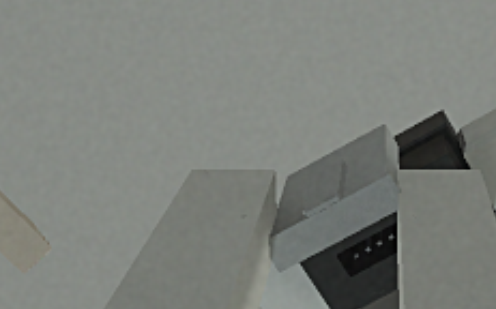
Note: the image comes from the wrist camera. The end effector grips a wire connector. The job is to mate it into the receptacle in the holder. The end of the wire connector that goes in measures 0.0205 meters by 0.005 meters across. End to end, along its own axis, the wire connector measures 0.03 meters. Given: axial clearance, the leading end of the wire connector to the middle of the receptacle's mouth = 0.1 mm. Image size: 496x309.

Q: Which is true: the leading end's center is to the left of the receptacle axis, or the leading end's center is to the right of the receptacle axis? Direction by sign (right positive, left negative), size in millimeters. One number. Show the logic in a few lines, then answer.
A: Leading end at (342, 161), receptacle at (391, 240)
Gap along the axis ≈ 0.1 mm
Pushed straight in, it lands at (342, 161)
Its miss has a component of 52.7 px left
Scale that way ≈ 5.5 px/mm
Offset = 52.7 / 5.5 = 9.6 mm
So: -9.6
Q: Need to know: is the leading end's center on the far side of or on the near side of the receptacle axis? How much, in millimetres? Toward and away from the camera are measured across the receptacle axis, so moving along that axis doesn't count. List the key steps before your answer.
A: Leading end at (342, 161), receptacle at (391, 240)
Gap along the axis ≈ 0.1 mm
Pushed straight in, it lands at (342, 161)
Its miss has a component of 77.0 px to the near side
Scale that way ≈ 5.16 px/mm
Offset = 77.0 / 5.16 = 14.9 mm
So: 14.9 mm to the near side
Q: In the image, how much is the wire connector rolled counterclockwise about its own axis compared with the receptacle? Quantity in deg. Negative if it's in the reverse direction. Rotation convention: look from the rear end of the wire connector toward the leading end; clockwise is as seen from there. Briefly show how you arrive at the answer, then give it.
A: Across its leading end, its midline runs from (293, 188) to (391, 134)
Matched to the receptacle, that would run from (293, 188) to (391, 133)
So it's rolled about 1° clockwise
So: -1
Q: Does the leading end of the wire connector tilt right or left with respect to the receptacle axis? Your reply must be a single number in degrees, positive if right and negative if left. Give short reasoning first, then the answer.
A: Leading end at (342, 161)
20 mm back along its center line: (336, 200)
If it were straight, that would be at (336, 200)
The difference has a component of 0.0 px right
At about 6.33 px/mm, that's 0.0 / 6.33 = 0.0 mm
Its rear end leans asin(0.0 / 20) = 0° that way
So: 0
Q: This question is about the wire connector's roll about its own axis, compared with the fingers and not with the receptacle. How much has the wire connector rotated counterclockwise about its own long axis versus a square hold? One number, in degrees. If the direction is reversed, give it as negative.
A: +30
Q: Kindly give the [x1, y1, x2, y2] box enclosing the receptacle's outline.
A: [335, 202, 447, 277]
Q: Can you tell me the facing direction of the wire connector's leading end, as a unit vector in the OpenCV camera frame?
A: [-0.01, -0.28, 0.96]
